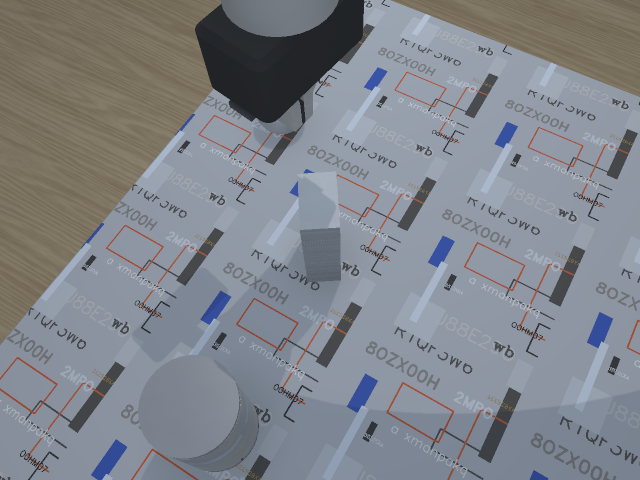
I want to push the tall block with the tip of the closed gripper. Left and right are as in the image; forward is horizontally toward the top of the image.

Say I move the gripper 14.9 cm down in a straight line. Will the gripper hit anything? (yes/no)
yes
